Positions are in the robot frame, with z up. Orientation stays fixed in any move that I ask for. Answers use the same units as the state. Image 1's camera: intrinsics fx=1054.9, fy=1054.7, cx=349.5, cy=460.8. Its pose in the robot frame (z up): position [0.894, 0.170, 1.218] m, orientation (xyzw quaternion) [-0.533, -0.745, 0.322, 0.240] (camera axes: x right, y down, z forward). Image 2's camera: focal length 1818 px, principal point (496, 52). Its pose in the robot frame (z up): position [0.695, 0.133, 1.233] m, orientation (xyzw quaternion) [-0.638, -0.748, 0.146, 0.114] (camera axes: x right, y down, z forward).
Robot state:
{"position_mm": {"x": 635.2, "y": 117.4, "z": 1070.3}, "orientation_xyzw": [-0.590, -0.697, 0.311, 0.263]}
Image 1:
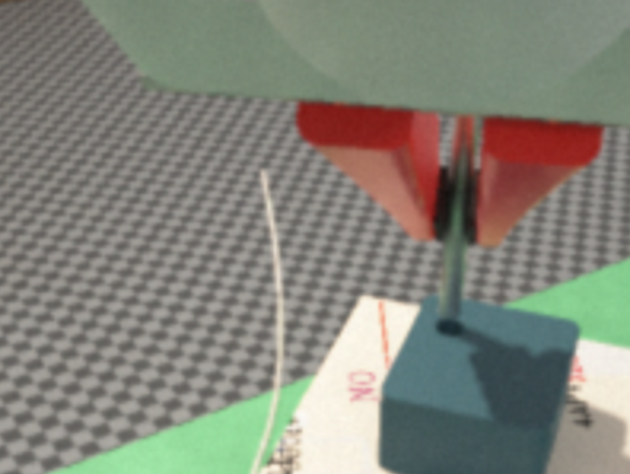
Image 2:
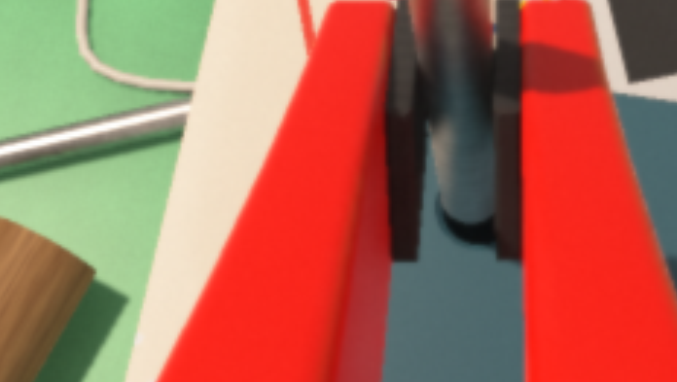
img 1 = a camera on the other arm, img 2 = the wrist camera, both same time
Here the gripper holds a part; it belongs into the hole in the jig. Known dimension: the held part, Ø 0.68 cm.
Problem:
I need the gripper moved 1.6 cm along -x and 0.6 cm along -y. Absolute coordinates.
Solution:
{"x": 619.2, "y": 111.4, "z": 1070.3}
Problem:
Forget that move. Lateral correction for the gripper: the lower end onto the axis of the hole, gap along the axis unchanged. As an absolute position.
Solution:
{"x": 635.0, "y": 118.3, "z": 1070.3}
